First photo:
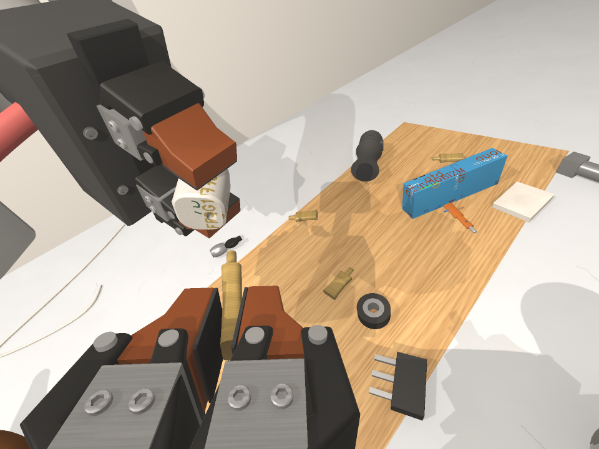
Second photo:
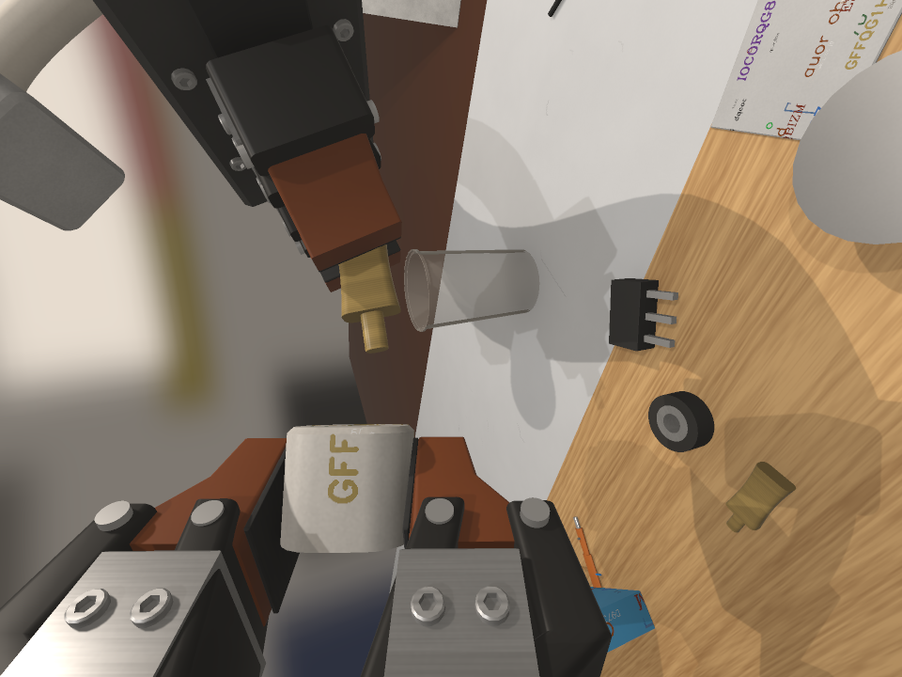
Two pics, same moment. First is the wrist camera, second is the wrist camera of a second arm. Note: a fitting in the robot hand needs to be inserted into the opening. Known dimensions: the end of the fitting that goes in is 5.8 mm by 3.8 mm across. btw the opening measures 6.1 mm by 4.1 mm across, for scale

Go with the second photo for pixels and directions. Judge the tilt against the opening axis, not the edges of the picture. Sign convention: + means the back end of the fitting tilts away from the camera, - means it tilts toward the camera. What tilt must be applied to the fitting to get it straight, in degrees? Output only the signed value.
-8.9

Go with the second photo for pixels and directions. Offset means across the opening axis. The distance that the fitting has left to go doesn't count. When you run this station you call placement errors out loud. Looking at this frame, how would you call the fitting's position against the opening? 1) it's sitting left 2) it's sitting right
2

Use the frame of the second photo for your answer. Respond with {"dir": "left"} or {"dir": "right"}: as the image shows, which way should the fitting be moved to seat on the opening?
{"dir": "left"}

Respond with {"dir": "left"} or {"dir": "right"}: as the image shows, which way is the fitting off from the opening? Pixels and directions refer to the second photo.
{"dir": "right"}

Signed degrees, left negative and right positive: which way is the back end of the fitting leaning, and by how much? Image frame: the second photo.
-9.1°

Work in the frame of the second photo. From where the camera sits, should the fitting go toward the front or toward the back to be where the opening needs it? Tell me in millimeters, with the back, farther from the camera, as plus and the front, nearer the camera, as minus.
-10 mm

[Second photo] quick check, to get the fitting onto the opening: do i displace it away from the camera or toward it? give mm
toward the camera, 10 mm

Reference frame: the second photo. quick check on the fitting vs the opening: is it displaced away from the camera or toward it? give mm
away from the camera, 10 mm
